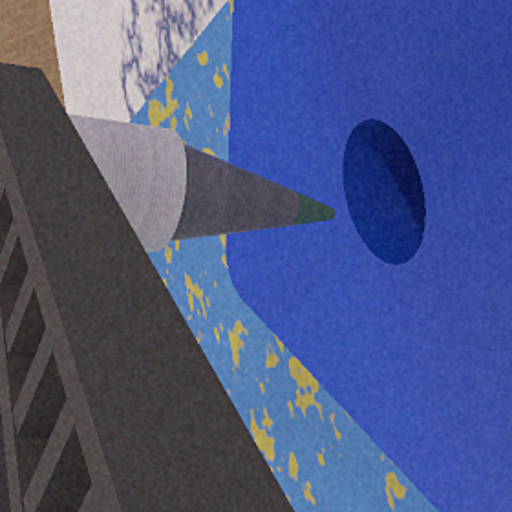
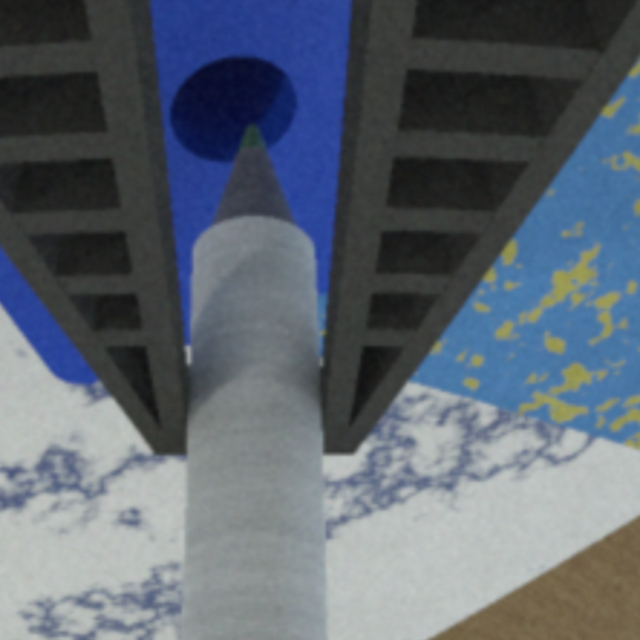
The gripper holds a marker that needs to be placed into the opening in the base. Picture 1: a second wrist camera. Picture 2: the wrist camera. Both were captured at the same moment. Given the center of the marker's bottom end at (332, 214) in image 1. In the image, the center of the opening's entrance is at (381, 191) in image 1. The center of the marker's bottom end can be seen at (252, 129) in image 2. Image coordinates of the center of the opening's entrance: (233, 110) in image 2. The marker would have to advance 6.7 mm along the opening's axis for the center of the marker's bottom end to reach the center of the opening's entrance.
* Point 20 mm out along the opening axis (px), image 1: (222, 218)
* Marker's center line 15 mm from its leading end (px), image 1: (210, 196)
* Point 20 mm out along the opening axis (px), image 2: (269, 198)
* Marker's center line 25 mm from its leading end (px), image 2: (254, 282)
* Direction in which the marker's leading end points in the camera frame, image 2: [0.02, -0.92, 0.39]
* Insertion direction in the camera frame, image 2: [-0.20, -0.81, 0.55]
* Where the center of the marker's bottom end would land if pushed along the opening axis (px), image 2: (241, 102)
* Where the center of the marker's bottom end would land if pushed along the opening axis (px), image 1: (385, 205)
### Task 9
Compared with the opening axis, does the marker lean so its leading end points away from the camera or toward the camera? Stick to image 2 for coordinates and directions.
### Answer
Toward
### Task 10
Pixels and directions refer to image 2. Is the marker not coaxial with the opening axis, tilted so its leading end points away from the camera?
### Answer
No
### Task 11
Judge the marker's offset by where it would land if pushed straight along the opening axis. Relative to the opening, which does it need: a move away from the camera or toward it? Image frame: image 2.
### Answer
away
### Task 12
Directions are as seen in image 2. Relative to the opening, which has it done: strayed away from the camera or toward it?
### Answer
toward
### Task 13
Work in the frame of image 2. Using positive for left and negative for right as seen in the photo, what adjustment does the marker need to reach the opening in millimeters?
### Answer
+1 mm
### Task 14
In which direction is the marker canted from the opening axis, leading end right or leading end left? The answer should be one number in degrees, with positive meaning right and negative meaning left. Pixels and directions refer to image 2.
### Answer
15
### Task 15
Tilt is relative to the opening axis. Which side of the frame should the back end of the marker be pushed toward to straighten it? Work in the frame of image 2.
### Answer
Right
